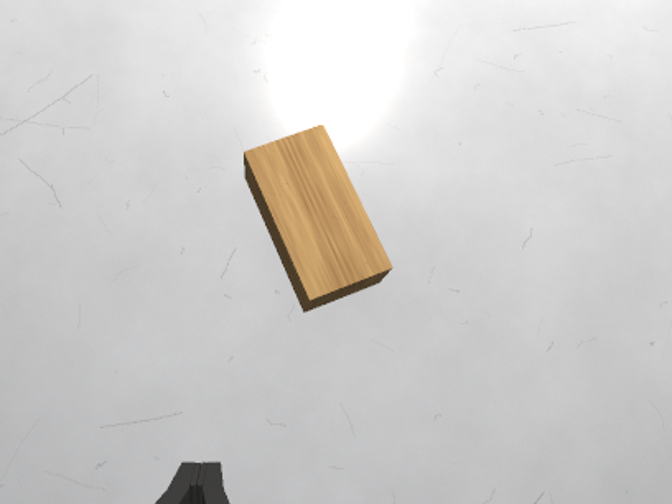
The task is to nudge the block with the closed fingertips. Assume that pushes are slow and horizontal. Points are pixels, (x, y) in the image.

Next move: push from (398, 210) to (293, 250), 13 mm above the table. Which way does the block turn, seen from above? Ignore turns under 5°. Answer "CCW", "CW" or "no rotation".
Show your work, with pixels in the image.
In the image, it goes mostly left.
The center of mass is at (313, 219).
The push's line passes below the center of mass.
Pushing left, below the center of mass, turns it clockwise.
Answer: CW
